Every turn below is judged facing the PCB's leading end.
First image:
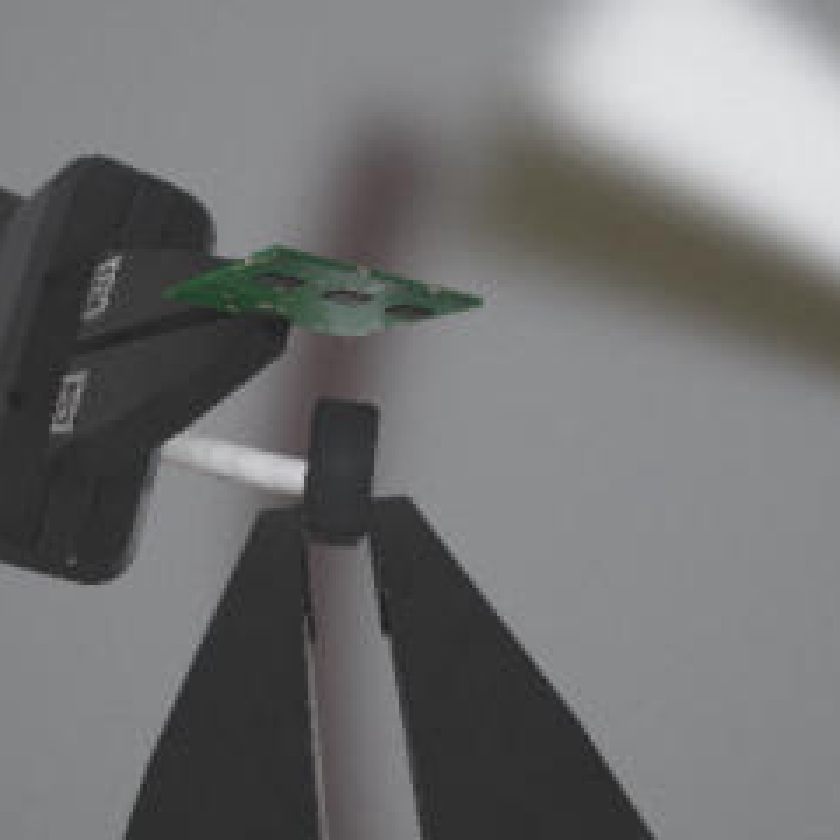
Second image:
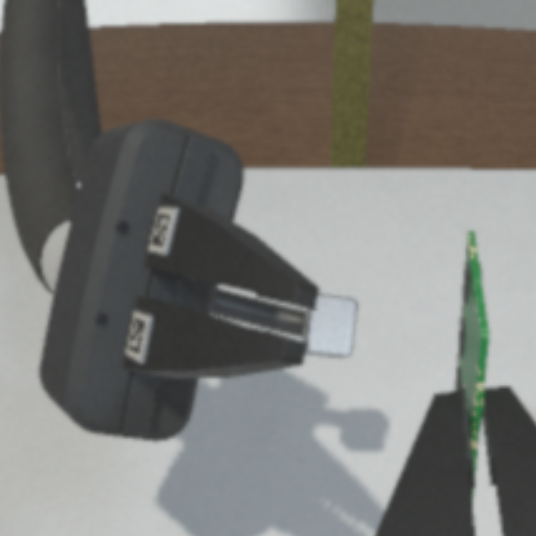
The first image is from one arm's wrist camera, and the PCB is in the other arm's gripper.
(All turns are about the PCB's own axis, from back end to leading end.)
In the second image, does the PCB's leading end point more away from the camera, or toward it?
away
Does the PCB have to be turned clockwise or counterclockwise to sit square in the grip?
clockwise
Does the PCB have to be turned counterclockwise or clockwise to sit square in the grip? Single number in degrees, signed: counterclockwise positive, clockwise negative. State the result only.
-9.0
